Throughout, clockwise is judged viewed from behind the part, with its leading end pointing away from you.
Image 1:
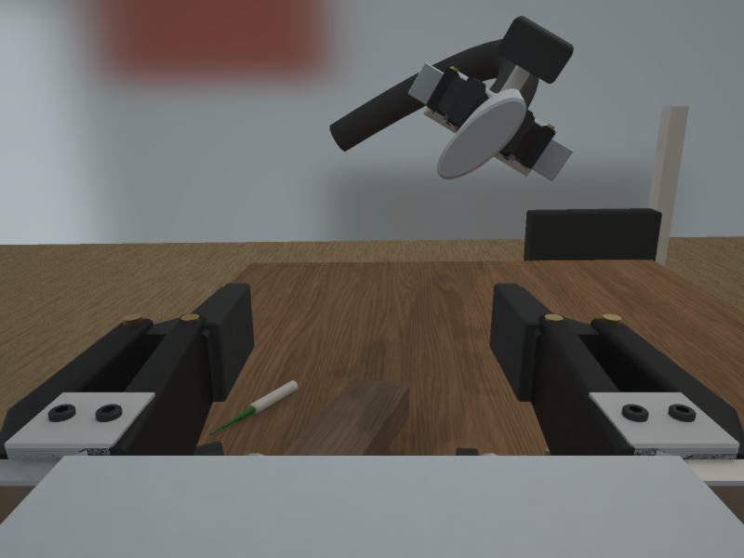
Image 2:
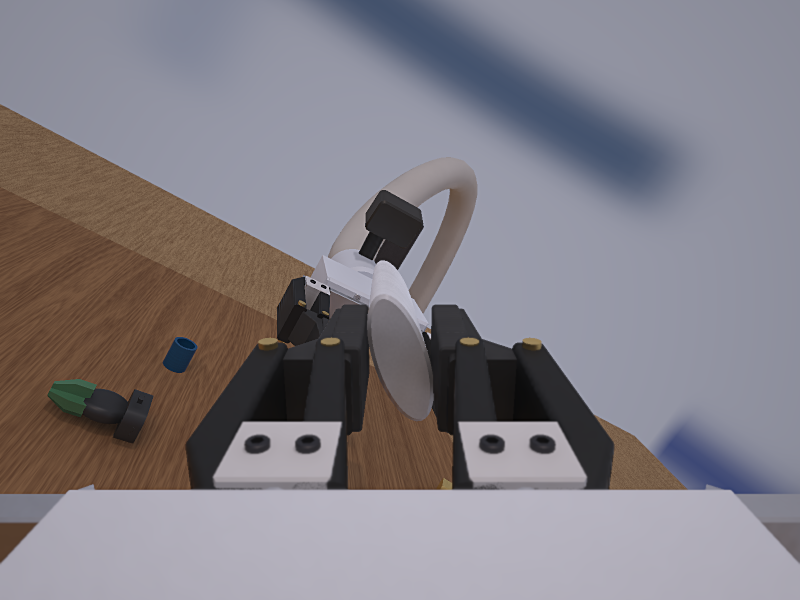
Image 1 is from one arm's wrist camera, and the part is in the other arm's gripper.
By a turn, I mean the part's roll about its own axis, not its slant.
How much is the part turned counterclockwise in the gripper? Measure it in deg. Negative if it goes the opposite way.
17.6
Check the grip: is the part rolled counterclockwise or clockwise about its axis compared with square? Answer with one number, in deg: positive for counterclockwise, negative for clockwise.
17.6
